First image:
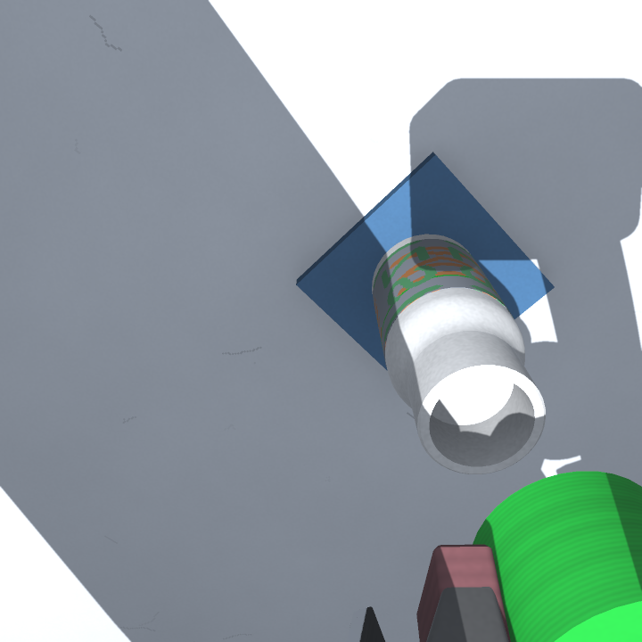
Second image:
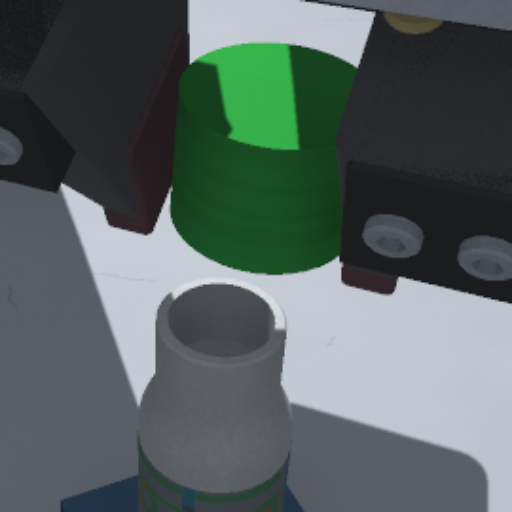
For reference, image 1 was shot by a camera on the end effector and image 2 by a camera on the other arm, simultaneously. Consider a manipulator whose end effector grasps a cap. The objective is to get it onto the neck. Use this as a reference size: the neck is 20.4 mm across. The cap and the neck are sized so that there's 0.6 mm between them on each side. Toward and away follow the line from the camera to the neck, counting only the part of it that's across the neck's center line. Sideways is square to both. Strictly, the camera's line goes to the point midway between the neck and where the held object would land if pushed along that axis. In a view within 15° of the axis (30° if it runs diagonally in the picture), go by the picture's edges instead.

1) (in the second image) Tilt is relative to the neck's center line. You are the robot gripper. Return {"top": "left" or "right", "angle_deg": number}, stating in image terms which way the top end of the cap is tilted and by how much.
{"top": "right", "angle_deg": 3}
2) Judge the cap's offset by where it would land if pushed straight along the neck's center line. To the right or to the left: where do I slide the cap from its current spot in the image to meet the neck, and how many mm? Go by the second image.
To the left, 4.7 mm
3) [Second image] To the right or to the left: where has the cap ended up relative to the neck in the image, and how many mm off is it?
To the right, 4.7 mm
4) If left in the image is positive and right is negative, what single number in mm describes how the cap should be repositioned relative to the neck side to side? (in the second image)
+4.7 mm
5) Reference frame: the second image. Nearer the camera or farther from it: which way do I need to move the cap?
Farther from it.
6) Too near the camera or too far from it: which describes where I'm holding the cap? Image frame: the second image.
Too near the camera.
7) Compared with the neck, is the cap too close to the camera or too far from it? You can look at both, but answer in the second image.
Too close
